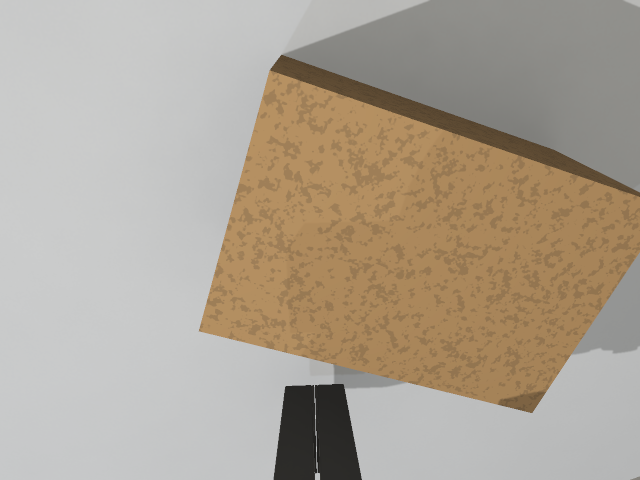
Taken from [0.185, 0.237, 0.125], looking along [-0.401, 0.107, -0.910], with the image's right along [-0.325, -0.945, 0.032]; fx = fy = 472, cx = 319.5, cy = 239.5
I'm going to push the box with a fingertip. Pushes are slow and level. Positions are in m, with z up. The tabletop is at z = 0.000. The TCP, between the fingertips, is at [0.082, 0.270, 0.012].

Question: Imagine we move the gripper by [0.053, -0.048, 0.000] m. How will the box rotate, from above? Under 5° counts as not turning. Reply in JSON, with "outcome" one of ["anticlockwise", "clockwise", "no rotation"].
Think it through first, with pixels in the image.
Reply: The push goes from [315, 405] to [421, 206].
In the image, it goes mostly up.
The center of mass is at [402, 227]. Projected to the push's height, it's at [394, 211].
The push's line passes right of the center of mass.
Pushing up, right of the center of mass, turns it counterclockwise.
Answer: {"outcome": "anticlockwise"}
